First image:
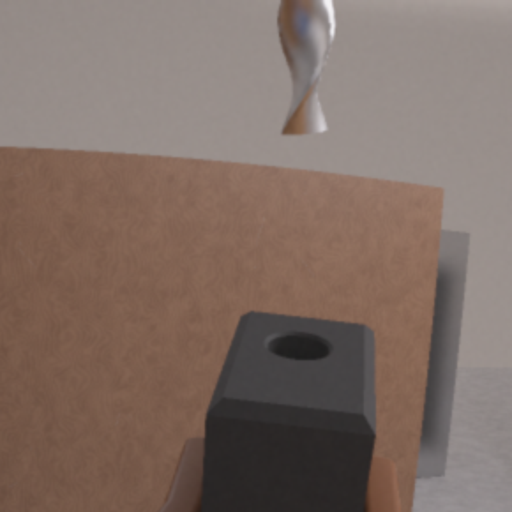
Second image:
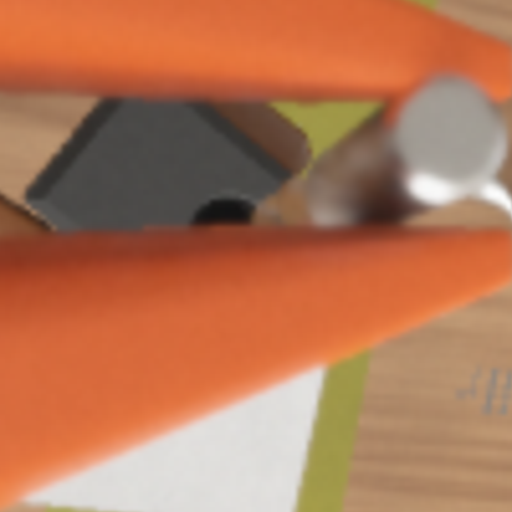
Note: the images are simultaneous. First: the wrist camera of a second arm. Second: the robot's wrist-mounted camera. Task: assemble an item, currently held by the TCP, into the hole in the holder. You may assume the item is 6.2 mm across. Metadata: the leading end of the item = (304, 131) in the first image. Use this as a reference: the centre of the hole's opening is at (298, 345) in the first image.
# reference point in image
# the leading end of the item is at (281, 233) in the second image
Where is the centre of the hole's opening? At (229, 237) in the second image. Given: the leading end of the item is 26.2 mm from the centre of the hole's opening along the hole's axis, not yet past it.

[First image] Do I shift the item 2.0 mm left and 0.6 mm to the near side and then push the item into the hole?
No. That move goes the wrong way. Tilt the item's rear end 5° right and 4° to the far side, pivoting on its leading end. Move the item 2.0 mm right and 0.6 mm to the near side. Then slide it straight in.
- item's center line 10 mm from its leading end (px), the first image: (305, 44)
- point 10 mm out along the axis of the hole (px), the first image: (307, 268)
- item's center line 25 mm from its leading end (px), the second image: (325, 207)
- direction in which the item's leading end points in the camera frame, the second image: [-0.20, 0.11, 0.97]
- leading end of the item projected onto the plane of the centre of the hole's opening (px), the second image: (246, 224)
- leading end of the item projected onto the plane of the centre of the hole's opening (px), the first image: (282, 341)
